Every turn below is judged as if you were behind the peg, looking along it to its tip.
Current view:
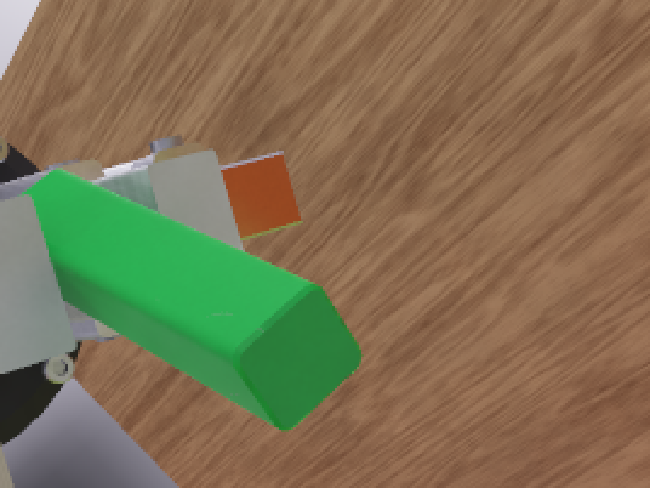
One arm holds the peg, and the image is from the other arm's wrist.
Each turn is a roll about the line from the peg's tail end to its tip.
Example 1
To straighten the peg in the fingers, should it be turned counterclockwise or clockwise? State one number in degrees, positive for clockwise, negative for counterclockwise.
-25
